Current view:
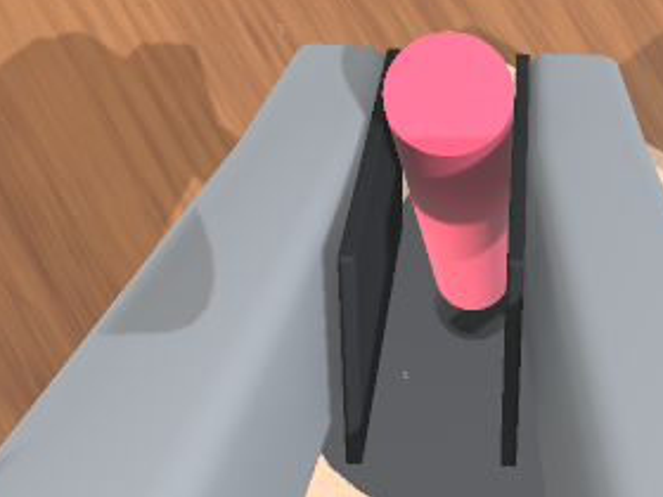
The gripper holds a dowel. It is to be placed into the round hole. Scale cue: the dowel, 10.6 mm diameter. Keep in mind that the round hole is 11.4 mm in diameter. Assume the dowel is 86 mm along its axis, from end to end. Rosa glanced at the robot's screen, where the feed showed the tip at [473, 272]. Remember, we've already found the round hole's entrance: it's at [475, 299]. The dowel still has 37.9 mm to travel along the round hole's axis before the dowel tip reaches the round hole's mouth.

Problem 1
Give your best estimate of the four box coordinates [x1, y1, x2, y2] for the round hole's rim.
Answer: [441, 267, 508, 333]

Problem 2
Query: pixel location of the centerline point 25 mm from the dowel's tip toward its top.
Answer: [468, 238]

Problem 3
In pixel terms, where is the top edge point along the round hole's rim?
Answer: [476, 266]

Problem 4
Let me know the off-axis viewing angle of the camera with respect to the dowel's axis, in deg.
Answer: 10 degrees

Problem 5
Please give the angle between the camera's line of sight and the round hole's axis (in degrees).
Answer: 8 degrees

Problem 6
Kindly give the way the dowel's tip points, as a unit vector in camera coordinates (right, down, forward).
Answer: [-0.10, 0.28, 0.96]

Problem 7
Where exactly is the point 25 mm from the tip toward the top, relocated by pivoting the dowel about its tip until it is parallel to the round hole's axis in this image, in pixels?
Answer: [468, 240]

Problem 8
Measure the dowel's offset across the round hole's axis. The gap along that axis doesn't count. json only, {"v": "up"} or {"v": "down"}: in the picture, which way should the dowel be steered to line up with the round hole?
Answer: {"v": "up"}

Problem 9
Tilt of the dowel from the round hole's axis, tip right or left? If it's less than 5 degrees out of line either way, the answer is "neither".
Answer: neither

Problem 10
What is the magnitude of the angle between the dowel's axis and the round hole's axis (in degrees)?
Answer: 0 degrees
